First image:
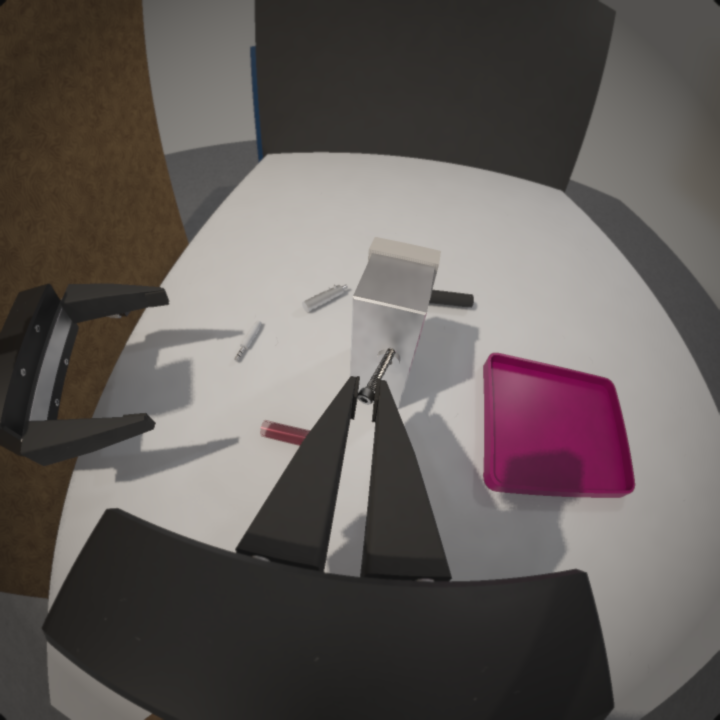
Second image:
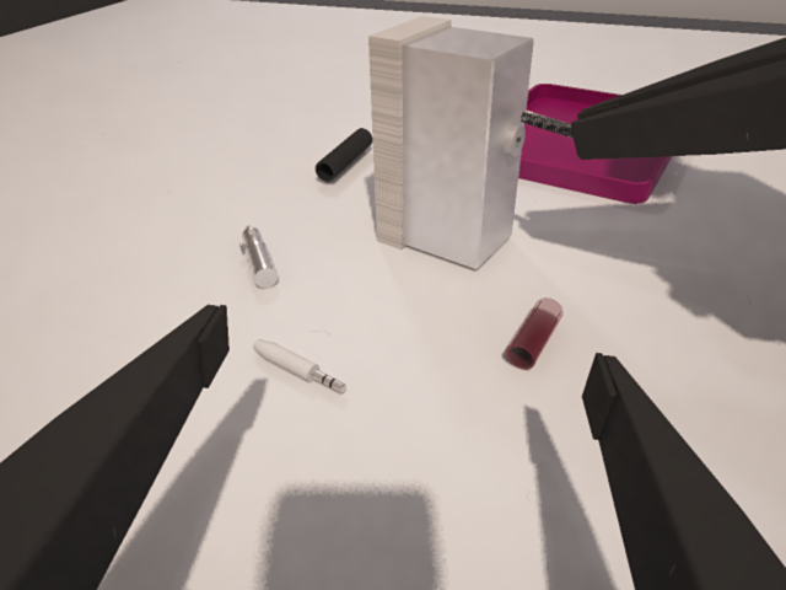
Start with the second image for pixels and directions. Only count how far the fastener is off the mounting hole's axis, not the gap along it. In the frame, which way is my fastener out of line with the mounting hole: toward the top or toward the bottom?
top
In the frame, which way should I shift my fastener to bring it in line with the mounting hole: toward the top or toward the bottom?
bottom
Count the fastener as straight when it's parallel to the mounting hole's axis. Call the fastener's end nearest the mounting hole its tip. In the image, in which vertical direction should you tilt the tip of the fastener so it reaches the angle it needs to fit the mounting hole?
Down
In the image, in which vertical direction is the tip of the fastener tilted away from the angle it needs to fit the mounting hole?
Up
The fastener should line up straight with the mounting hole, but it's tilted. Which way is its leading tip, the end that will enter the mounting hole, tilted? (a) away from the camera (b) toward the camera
a
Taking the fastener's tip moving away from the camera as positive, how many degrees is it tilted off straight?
10°
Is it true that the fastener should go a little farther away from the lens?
Yes
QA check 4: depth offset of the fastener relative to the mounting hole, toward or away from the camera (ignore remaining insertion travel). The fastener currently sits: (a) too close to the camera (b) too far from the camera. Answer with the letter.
a
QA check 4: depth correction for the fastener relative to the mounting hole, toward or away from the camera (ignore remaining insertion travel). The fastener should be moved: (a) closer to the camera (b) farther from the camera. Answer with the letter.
b
